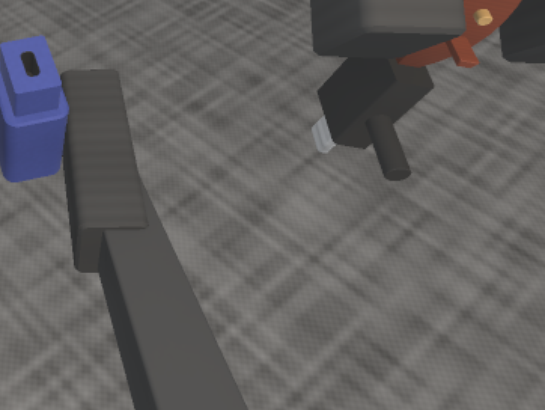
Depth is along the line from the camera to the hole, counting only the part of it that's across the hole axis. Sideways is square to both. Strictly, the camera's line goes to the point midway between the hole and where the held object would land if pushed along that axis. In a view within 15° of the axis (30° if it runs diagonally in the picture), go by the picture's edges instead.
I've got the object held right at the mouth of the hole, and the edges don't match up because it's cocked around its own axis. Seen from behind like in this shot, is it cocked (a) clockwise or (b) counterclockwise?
a

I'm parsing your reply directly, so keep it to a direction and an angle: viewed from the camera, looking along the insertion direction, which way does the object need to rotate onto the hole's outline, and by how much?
counterclockwise 17°

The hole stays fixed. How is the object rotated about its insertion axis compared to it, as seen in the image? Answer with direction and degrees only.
clockwise 17 degrees

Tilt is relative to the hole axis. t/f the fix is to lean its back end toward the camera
true

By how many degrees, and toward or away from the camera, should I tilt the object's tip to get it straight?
7 degrees, away from the camera.

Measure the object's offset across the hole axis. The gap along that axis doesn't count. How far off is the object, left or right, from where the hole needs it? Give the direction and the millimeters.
38.4 mm right

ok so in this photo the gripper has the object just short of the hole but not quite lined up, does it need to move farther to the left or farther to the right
farther to the left

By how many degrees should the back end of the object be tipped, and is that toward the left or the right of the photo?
10°, toward the left.

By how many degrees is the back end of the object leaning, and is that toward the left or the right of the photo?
10°, toward the right.
